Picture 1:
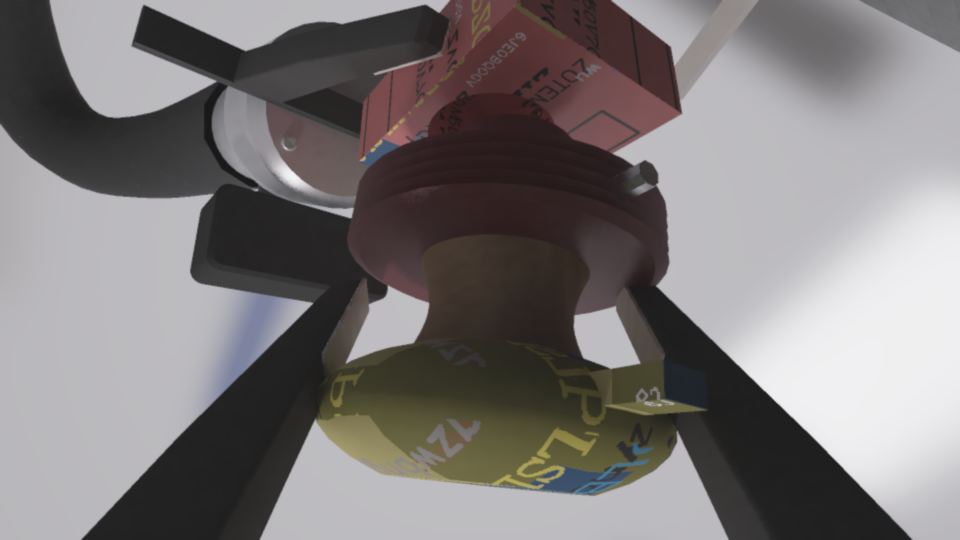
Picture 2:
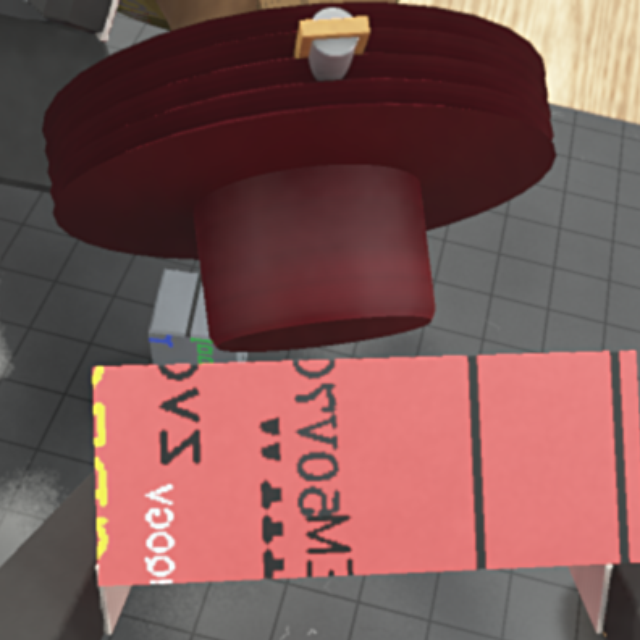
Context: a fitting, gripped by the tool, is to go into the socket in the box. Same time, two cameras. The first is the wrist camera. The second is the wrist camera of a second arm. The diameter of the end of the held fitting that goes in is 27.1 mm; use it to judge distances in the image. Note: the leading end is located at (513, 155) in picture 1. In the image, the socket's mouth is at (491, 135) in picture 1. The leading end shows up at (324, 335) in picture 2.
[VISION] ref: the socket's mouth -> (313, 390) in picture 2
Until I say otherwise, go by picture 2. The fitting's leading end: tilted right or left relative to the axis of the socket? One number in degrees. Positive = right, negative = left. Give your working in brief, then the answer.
Leading end at (324, 335)
30 mm back along its center line: (292, 85)
If it were straight, that would be at (315, 88)
The difference has a component of 22.3 px left
At about 8.36 px/mm, that's 22.3 / 8.36 = 2.7 mm
Its tail end leans asin(2.7 / 30) = 5° that way, so its leading end points right
=> 5
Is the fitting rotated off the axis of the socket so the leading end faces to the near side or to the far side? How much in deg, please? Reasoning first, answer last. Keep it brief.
Leading end at (324, 335)
30 mm back along its center line: (292, 85)
If it were straight, that would be at (315, 88)
The difference has a component of 4.5 px to the near side
At about 3.72 px/mm, that's 4.5 / 3.72 = 1.2 mm
Its tail end leans asin(1.2 / 30) = 2° that way, so its leading end points to the far side
=> Far side, 2 deg
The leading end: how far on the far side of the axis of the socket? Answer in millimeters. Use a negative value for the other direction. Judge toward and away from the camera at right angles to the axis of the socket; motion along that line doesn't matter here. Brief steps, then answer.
Picture 2: leading end at (324, 335), socket at (313, 390)
Picture 1: leading end at (513, 155), socket at (491, 135)
Let g be the gap along the axis, d the offset away from picture 2's camera, and s the offset to the right in picture 2
s ≈ 1.4 mm
In picture 2 it looks 6.5 mm out along the axis: 1.0 g - 0.09 d = 6.5
In picture 1 it looks 4.5 mm across the axis (right is positive): 0.65 d + 0.76 s = 4.5
Solving: g = 7.0 mm, d = 5.3 mm
=> 5.3
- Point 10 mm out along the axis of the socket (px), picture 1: (492, 176)
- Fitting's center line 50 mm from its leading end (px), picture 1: (493, 403)
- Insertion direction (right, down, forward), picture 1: [0.00, -0.93, 0.36]
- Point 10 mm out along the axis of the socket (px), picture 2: (310, 302)
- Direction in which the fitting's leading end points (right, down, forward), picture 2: [0.13, 0.99, 0.01]
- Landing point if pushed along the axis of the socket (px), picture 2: (326, 394)
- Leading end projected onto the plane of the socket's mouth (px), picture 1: (513, 126)
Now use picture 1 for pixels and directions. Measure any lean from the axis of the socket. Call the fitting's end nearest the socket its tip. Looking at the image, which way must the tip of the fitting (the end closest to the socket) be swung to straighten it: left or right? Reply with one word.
left
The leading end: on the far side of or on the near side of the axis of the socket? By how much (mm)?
Near side, 2.9 mm
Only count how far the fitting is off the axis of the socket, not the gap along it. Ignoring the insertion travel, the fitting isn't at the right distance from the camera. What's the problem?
It's too close to the camera.
